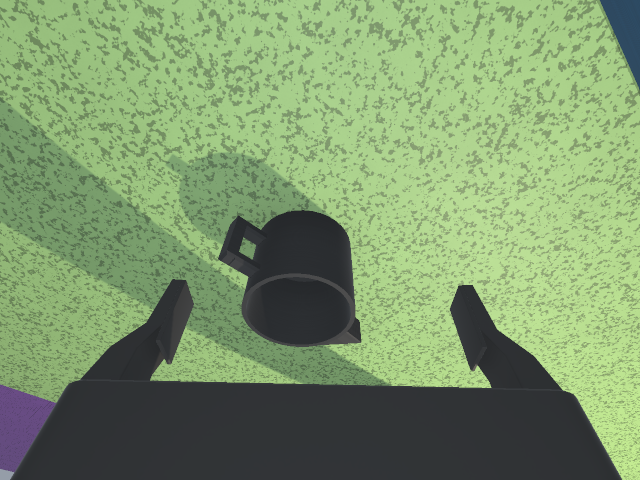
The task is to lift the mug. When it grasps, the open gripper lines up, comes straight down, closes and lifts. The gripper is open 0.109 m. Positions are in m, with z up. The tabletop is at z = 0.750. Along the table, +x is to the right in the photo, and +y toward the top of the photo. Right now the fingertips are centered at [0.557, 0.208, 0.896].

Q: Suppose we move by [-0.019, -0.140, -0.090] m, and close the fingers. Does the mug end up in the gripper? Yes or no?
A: No
